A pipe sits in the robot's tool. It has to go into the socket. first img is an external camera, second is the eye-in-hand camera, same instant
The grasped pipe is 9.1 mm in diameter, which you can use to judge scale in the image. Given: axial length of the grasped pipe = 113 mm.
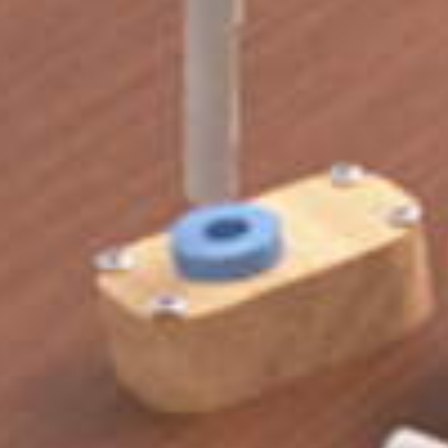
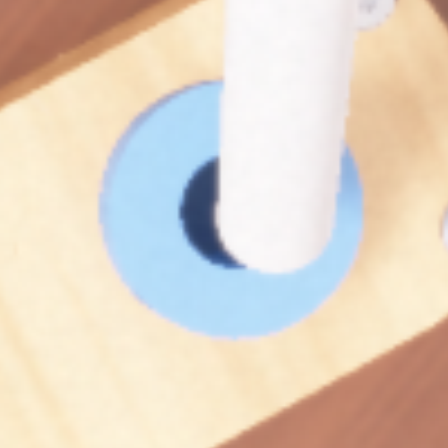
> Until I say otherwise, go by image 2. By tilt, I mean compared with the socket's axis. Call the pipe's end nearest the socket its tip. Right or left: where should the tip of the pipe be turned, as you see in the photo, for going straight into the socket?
left
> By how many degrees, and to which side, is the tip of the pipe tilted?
8° to the right
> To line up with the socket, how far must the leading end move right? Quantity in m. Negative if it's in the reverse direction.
-0.001
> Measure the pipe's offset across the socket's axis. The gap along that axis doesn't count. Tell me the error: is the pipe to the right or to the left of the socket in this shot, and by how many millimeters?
To the right, 1 millimeter
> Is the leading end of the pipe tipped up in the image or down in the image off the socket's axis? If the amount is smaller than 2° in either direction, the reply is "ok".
down
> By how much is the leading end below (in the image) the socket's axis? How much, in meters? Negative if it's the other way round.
0.000
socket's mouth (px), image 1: (225, 229)
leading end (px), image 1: (210, 188)
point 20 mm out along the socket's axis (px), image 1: (208, 134)
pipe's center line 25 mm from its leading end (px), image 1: (211, 106)
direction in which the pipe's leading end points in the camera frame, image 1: [-0.13, 0.56, 0.81]
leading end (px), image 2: (275, 219)
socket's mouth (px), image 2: (237, 210)
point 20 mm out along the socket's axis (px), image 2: (286, 225)
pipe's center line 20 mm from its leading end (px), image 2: (284, 108)
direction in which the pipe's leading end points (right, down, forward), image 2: [-0.01, 0.35, 0.94]
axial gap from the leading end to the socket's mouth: 0.009 m
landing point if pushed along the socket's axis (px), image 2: (254, 212)
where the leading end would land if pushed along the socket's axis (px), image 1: (217, 230)
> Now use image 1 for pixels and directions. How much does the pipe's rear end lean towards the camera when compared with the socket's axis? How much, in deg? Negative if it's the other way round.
28
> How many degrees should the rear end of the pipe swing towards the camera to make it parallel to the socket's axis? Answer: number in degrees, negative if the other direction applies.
-28
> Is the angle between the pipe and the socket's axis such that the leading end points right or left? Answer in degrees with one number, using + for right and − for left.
-6
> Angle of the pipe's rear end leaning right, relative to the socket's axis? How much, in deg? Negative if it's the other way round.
6
